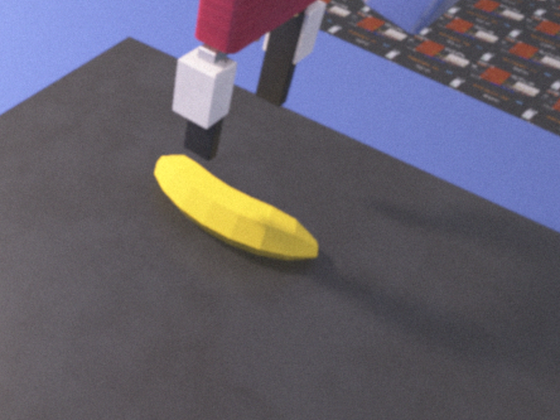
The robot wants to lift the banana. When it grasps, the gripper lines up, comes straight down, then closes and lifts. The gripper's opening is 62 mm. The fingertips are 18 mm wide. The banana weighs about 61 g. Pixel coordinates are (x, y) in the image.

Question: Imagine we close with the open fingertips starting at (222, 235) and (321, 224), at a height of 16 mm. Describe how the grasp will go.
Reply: A finger hits the banana on the way in.
